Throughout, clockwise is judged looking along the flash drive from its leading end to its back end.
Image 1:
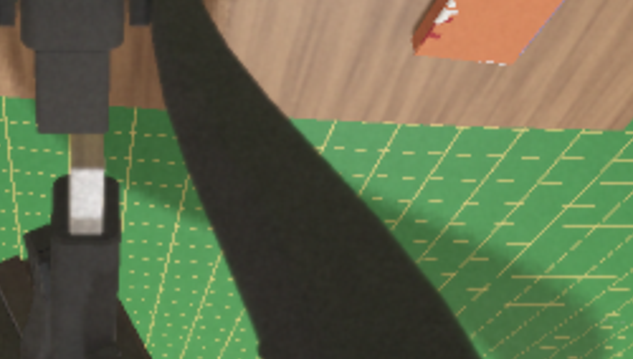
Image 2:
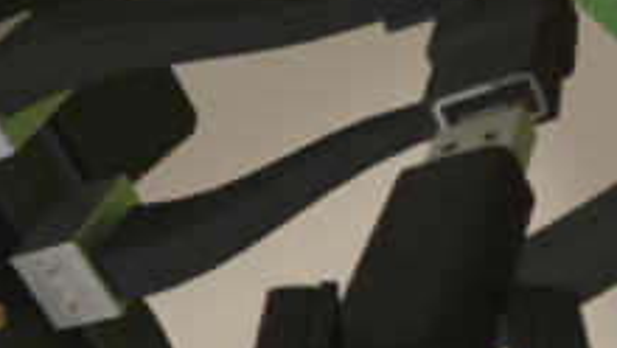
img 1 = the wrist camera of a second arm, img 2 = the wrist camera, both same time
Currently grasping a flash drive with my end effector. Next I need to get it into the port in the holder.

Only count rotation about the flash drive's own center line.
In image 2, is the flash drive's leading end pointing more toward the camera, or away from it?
Away

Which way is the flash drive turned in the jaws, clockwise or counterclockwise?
Clockwise
